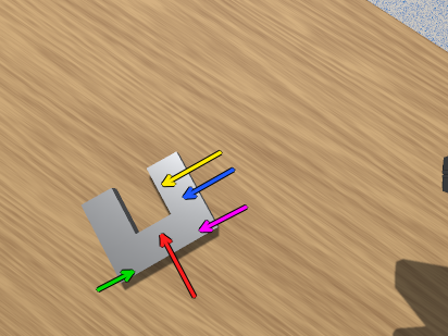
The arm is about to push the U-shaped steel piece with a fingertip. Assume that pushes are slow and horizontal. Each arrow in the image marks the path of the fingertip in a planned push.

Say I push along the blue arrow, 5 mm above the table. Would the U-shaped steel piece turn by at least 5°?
No
